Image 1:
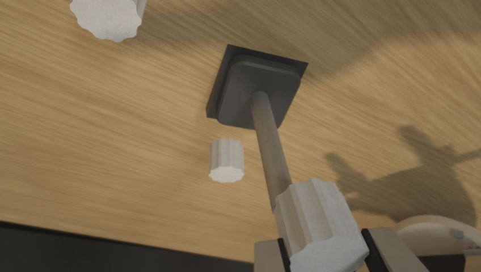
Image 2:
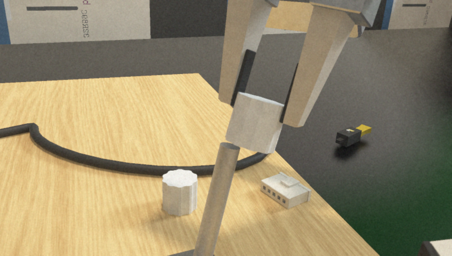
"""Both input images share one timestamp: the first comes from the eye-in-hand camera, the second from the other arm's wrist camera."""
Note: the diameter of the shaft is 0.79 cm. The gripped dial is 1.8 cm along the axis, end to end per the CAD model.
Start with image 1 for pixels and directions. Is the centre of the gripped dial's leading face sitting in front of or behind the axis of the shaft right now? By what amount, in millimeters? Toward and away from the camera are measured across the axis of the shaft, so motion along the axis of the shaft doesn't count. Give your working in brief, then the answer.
Image 1: leading end at (307, 203), shaft at (285, 208)
Image 2: leading end at (249, 144), shaft at (230, 145)
Let g be the gap along the axis, d the offset away from image 1's camera, and s the offset to the right in image 1
s ≈ 6.5 mm
In image 1 it looks 0.0 mm out along the axis: 0.83 g + 0.56 d - 0.02 s = 0.0
In image 2 it looks 2.1 mm out along the axis: 0.96 g - 0.27 d - 0.06 s = 2.1
Solving: g = 1.9 mm, d = -2.5 mm
=> in front, 2.5 mm
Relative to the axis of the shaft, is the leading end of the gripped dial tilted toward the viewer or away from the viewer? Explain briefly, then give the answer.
If it were straight, the gripped dial would be seen about 56° from end-on
It's seen about 51° from end-on
Its rear end leans 56 - 51 = 5° toward the viewer, so its leading end points away from the viewer
=> away
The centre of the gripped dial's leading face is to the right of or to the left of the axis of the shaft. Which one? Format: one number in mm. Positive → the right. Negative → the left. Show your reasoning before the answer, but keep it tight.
Leading end at (307, 203), shaft at (285, 208)
Gap along the axis ≈ 1.9 mm
Pushed straight on, it lands at (305, 198)
Its miss has a component of 22.7 px to the right
Scale that way ≈ 3.52 px/mm
Offset = 22.7 / 3.52 = 6.4 mm
=> 6.4
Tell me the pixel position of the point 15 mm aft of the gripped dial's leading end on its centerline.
(324, 251)
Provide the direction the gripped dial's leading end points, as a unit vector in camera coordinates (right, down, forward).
[-0.10, -0.59, 0.80]
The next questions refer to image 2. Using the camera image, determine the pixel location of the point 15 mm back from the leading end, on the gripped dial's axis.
(260, 106)
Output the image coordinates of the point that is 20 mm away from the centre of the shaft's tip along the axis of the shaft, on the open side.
(242, 94)
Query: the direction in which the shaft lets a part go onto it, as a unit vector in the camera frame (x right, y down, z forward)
[-0.23, 0.94, 0.24]
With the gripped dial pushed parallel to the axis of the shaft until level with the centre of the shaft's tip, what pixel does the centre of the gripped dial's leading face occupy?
(247, 149)
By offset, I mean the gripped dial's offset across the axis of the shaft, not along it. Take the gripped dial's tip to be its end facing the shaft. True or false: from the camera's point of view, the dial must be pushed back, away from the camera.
False
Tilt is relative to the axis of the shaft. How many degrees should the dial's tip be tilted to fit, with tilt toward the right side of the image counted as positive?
2°
